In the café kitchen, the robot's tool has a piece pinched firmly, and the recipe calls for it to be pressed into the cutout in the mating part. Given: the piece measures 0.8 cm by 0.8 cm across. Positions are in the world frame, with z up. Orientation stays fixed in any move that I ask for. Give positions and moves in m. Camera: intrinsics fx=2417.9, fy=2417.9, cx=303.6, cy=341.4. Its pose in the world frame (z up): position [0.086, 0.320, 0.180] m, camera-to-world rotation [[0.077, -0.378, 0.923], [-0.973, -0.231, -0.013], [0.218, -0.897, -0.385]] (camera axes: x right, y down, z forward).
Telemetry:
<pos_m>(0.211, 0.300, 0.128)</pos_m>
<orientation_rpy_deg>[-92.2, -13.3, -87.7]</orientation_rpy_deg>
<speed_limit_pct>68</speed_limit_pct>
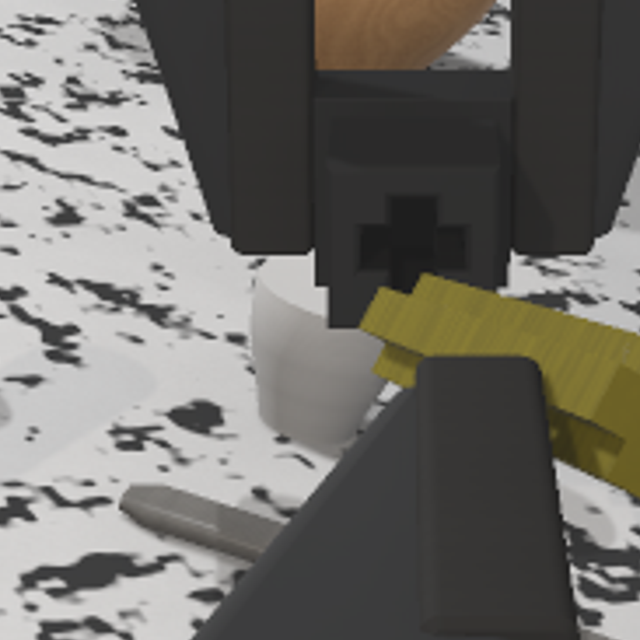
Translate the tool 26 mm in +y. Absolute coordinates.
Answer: (0.211, 0.326, 0.128)

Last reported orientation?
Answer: [-92.2, -13.3, -87.7]
